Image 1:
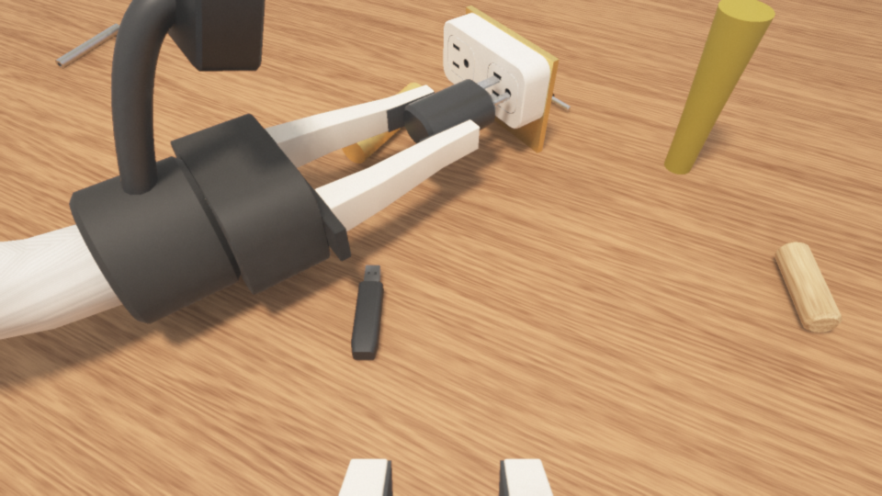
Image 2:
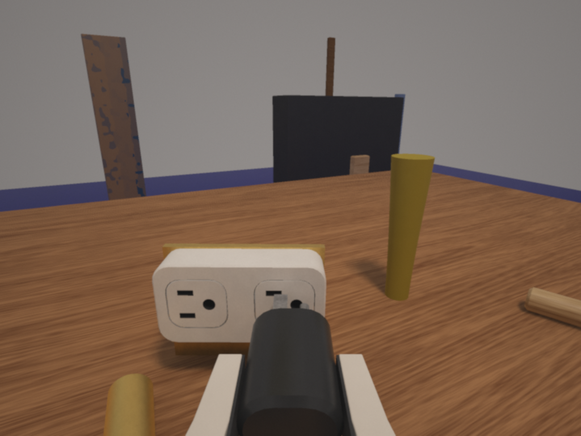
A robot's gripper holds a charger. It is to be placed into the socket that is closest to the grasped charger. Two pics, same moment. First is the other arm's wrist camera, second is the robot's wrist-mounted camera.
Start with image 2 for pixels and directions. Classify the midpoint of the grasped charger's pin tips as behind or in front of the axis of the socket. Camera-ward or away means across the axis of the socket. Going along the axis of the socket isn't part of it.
in front
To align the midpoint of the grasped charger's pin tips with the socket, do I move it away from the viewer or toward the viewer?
away
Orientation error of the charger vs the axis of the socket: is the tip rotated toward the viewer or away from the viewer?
toward
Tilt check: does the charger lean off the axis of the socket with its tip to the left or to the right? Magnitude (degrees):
right, 1°
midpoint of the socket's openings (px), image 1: [501, 88]
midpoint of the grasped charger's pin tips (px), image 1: [502, 91]
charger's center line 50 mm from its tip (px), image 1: [435, 122]
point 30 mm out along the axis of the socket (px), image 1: [463, 104]
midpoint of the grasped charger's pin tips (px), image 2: [291, 306]
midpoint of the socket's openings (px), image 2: [284, 304]
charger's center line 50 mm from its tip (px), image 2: [290, 395]
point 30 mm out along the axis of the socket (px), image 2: [283, 346]
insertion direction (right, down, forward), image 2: [0.00, -0.32, 0.95]
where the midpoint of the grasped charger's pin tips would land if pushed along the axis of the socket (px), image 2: [291, 303]
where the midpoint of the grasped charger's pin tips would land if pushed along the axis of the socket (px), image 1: [505, 89]
